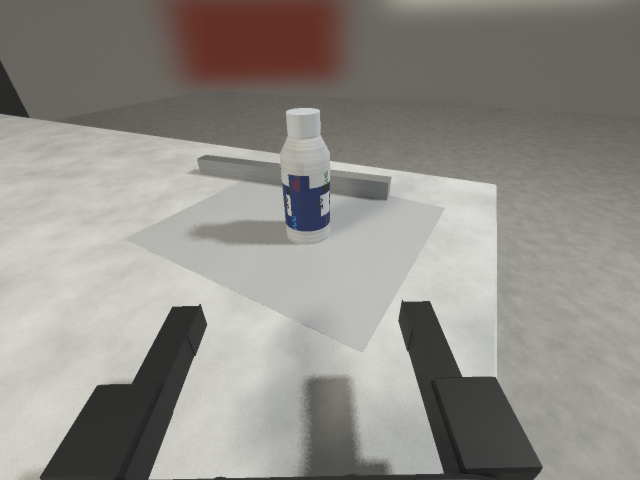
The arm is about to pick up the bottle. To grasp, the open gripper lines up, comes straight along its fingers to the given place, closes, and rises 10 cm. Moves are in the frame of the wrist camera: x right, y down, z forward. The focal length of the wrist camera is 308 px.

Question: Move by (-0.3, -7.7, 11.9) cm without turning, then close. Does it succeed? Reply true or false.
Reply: false

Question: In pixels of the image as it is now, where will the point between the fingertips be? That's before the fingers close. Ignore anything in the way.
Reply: (306, 195)
